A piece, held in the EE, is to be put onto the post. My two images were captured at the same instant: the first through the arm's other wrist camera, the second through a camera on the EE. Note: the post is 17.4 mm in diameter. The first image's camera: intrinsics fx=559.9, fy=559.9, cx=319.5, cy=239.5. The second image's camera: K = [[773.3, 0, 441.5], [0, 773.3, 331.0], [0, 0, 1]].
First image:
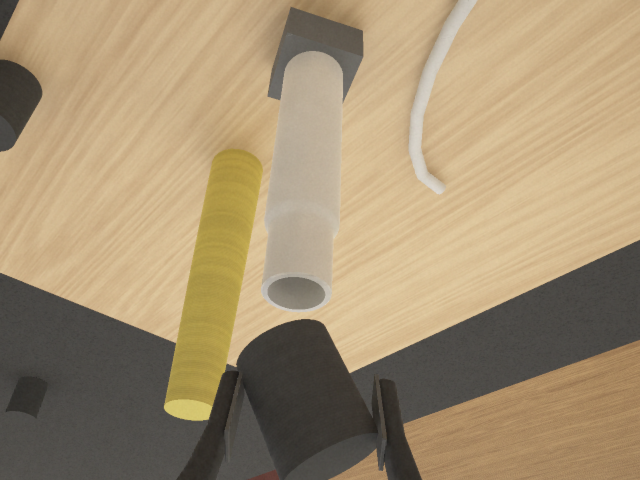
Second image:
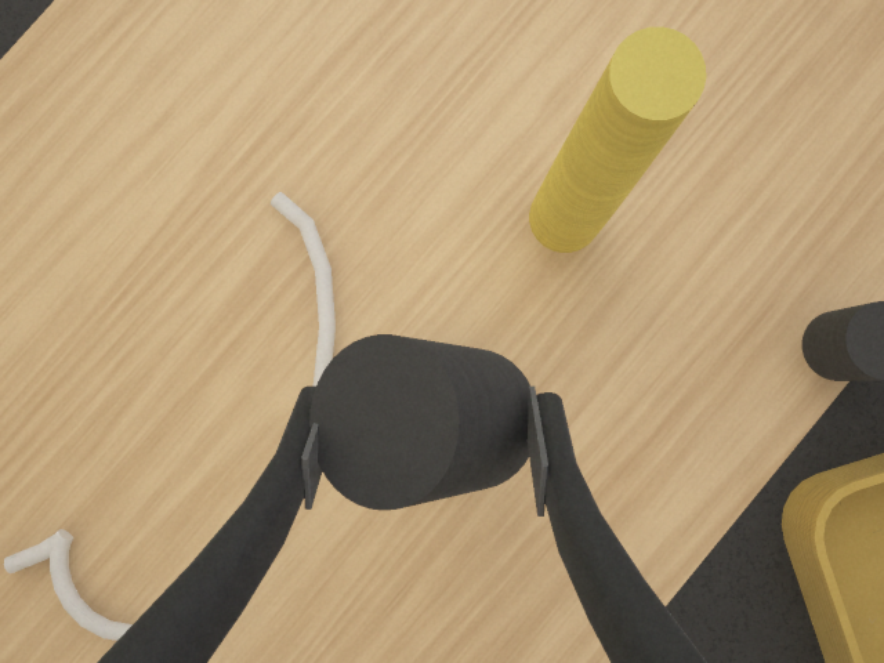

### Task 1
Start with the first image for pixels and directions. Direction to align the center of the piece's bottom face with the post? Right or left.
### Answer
right
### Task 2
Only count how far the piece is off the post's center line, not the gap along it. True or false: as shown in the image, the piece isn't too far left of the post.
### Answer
False
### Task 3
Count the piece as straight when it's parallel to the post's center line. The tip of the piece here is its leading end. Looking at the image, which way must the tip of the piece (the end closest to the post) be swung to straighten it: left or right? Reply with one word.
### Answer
right
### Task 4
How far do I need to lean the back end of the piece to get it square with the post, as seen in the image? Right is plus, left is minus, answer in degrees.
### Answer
-26°
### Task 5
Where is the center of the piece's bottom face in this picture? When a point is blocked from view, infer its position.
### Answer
[282, 348]
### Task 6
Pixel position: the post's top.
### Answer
[296, 293]
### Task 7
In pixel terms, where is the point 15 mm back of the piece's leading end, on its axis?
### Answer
[308, 406]
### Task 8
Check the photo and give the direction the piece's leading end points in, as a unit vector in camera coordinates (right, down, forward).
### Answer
[-0.41, -0.72, 0.56]
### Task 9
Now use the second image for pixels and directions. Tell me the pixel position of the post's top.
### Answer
[458, 417]
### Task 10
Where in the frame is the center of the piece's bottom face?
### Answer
[473, 418]
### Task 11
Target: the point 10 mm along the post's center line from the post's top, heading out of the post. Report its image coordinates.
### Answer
[458, 419]
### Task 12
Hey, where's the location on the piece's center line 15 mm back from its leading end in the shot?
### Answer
[428, 419]
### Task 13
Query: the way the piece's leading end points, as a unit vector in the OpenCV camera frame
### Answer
[0.46, 0.09, 0.88]
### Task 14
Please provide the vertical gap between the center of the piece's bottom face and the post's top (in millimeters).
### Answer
14.7
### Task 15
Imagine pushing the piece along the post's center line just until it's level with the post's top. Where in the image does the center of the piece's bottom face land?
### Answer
[471, 415]
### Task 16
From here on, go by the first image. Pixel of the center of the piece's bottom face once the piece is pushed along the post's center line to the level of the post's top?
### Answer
[287, 294]
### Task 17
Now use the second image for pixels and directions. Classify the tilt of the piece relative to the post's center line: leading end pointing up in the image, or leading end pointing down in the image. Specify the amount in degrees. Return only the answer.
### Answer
1 degree down
